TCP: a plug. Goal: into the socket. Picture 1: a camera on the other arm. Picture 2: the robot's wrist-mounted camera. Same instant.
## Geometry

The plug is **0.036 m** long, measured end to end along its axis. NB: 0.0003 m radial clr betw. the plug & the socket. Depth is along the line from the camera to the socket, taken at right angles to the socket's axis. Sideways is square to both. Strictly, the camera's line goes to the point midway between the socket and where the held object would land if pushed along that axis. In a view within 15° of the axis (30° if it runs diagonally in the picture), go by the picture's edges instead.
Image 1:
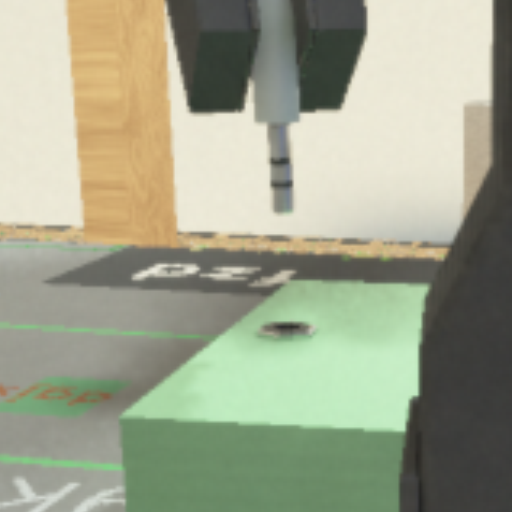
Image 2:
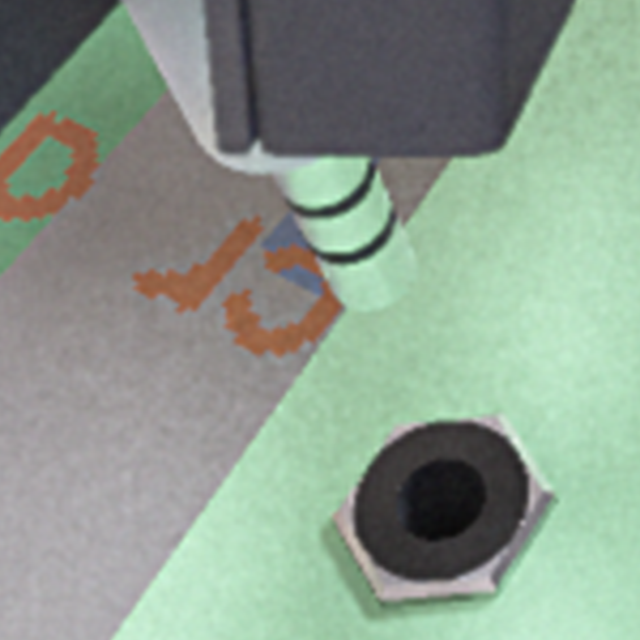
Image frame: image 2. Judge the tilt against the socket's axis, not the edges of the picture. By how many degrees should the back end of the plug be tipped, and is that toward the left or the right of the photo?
3°, toward the right.
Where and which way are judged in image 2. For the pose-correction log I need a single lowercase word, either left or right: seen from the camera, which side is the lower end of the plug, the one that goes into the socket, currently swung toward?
right
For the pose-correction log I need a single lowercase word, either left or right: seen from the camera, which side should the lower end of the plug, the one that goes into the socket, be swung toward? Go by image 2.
left
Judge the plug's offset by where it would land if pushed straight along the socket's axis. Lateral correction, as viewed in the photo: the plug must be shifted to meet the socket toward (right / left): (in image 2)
Left
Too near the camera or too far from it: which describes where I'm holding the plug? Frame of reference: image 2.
Too far from it.
